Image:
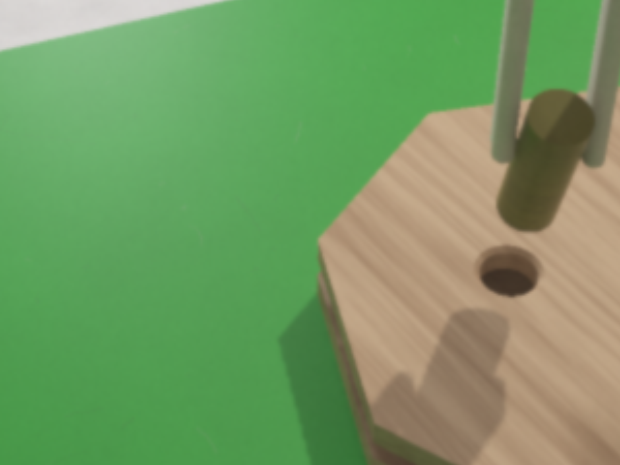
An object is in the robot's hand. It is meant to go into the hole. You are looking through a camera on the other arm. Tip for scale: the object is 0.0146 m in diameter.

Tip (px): (526, 205)
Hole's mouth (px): (509, 270)
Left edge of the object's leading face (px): (496, 198)
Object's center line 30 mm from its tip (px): (553, 137)
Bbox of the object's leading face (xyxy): [495, 179, 556, 232]
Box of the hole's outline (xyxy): [479, 249, 539, 293]
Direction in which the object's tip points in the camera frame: [-0.12, 0.53, 0.84]
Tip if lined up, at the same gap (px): (519, 205)
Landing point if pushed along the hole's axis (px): (516, 271)
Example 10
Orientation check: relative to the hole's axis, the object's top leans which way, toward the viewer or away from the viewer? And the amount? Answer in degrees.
Toward, 14 degrees
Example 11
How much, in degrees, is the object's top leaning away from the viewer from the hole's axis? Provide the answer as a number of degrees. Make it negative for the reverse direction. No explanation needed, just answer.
-14
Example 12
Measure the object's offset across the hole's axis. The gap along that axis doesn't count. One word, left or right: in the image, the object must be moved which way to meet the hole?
left
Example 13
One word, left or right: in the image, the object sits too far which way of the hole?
right
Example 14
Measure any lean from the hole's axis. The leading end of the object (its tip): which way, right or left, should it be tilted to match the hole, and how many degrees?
Right, 6°
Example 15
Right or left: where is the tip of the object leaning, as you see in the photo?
left
